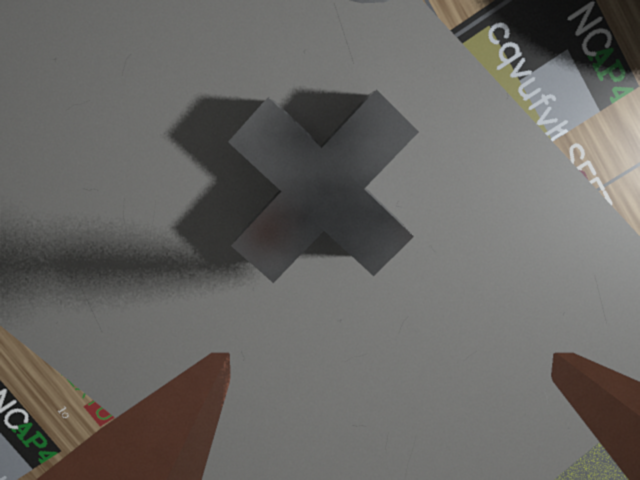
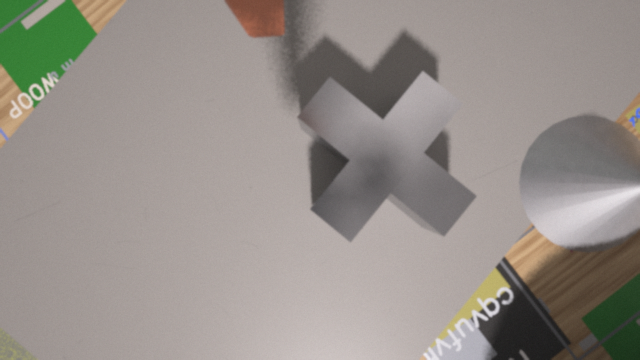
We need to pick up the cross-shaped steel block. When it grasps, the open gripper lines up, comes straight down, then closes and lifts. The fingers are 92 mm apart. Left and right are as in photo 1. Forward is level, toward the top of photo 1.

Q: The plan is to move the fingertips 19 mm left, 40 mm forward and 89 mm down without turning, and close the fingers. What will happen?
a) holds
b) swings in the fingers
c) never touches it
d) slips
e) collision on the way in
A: a

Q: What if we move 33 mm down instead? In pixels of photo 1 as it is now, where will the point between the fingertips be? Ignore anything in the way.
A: [378, 322]

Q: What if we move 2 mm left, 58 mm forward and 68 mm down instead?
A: [365, 148]

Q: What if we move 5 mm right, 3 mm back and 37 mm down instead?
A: [390, 325]

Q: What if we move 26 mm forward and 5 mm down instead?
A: [391, 271]

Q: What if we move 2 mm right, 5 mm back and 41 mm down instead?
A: [381, 328]

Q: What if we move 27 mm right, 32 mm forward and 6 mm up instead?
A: [502, 263]

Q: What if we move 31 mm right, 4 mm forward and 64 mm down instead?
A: [446, 284]
